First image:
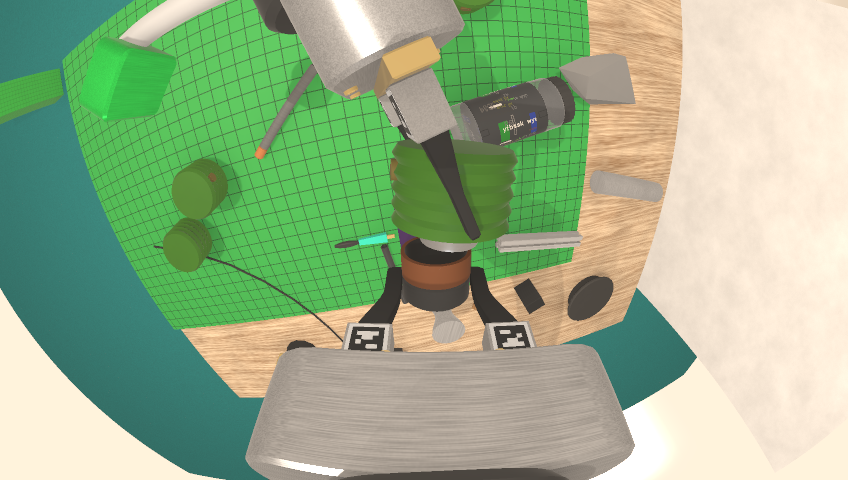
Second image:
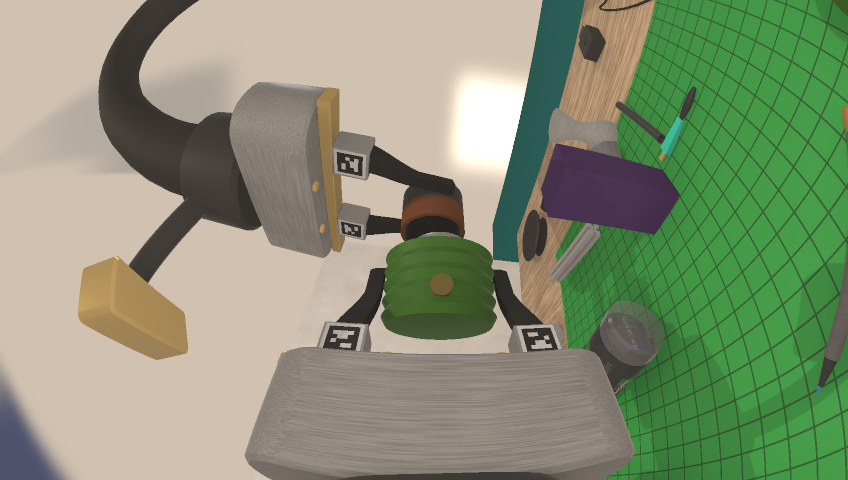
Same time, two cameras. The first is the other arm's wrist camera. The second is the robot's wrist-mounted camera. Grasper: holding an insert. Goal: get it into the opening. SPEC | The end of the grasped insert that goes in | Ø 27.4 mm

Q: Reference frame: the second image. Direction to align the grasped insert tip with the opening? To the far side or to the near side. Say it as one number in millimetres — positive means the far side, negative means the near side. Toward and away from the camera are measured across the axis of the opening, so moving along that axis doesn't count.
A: -7
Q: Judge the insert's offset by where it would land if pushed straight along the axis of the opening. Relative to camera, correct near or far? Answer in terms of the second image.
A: Near
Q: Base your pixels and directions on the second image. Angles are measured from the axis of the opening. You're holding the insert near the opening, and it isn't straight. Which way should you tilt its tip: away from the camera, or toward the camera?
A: away
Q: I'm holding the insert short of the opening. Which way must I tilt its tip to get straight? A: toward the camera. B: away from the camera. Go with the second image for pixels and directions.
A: B
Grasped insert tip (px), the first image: (448,239)
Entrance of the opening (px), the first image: (436,248)
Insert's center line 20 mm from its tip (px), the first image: (452,197)
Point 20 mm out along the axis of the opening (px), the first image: (435,206)
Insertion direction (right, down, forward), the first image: [0.02, 0.91, 0.42]
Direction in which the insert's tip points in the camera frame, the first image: [-0.04, 0.91, 0.42]
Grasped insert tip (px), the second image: (439,245)
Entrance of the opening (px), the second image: (432,233)
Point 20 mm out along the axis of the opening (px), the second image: (432,269)
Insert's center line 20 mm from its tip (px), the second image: (439,282)
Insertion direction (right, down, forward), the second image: [0.02, -0.82, 0.57]
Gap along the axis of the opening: 2 mm
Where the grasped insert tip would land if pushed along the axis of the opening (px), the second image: (439,241)
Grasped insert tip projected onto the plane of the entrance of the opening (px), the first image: (448,243)
